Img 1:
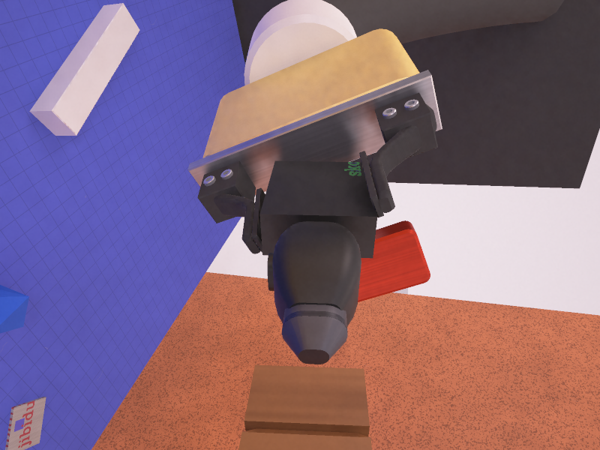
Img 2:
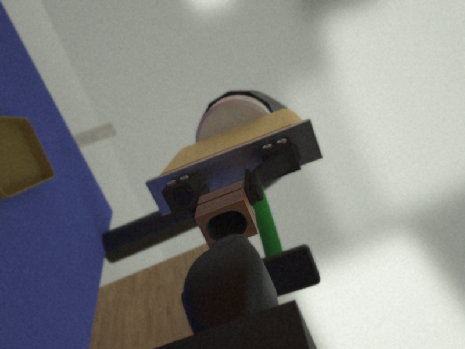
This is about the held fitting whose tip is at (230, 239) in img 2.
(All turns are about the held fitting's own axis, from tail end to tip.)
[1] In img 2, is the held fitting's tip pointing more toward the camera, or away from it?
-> away
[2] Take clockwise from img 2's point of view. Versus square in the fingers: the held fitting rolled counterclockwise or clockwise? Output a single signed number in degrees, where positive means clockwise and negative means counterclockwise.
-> -22
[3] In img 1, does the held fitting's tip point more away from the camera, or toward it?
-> toward
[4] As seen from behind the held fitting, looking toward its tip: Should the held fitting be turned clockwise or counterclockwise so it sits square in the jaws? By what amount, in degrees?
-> 22° clockwise
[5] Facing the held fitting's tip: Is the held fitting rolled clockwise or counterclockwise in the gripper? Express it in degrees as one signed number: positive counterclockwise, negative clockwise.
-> -22
